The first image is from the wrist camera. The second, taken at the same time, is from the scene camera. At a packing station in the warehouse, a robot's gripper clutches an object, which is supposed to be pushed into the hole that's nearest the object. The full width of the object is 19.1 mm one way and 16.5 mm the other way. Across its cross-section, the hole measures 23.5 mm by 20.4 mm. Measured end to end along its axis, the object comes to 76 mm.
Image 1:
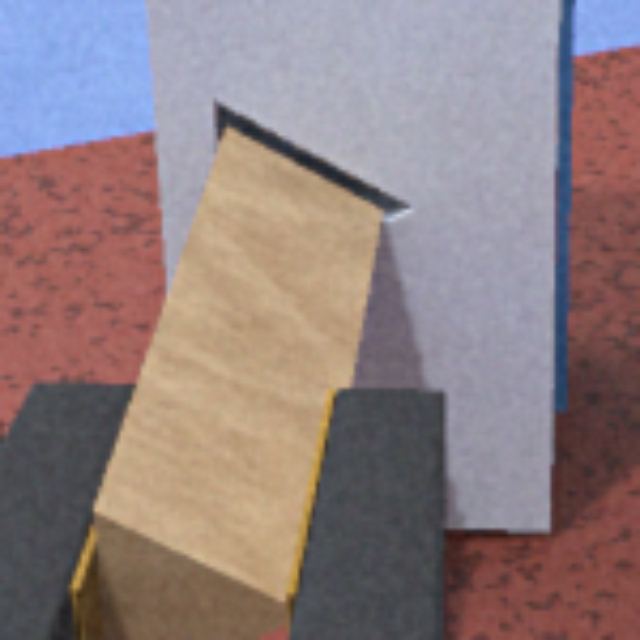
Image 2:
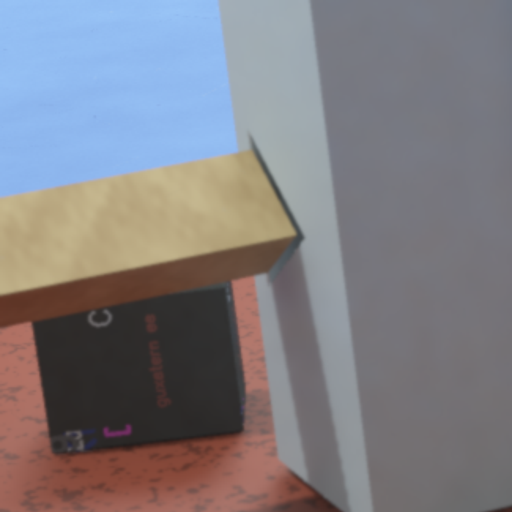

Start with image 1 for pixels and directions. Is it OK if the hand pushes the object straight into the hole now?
Yes. It's lined up and straight, so push it straight in.

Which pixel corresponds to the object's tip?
(281, 208)

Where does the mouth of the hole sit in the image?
(284, 205)

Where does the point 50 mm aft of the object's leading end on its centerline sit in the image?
(217, 445)

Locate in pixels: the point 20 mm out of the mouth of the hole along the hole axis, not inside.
(262, 289)

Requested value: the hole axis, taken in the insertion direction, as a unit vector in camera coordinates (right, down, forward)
[-0.02, -0.49, 0.87]

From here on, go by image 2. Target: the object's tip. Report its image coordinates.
(271, 219)

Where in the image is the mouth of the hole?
(273, 218)

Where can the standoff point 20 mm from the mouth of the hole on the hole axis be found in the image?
(142, 244)

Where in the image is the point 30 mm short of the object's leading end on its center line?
(73, 258)

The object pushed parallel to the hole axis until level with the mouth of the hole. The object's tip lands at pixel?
(272, 219)

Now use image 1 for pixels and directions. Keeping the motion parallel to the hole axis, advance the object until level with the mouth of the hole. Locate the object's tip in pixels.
(281, 207)

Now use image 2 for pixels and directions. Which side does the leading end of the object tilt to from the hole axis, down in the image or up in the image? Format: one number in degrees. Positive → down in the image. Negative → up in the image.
0
